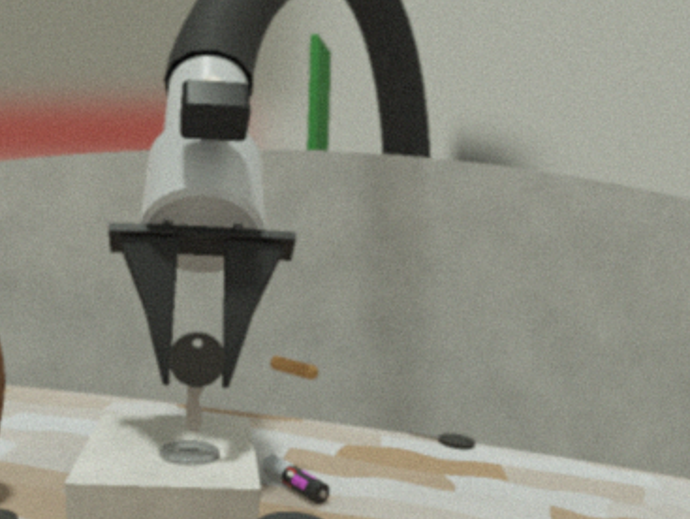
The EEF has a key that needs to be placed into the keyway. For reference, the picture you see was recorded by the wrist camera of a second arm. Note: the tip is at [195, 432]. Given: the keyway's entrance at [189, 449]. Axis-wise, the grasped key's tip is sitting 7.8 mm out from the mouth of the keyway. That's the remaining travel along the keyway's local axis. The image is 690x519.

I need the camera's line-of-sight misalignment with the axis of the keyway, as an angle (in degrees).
71°
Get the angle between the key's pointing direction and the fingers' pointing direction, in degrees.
45°
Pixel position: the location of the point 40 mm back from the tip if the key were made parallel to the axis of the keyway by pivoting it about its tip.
[197, 342]
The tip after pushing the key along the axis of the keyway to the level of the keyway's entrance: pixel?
[195, 449]
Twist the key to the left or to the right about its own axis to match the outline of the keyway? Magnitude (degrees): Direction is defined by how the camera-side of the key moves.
Can't tell exactly from this view: somewhere between 30° left and 17° right. I'd look again from closer, or from another side.
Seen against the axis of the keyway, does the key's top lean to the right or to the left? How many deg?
0°
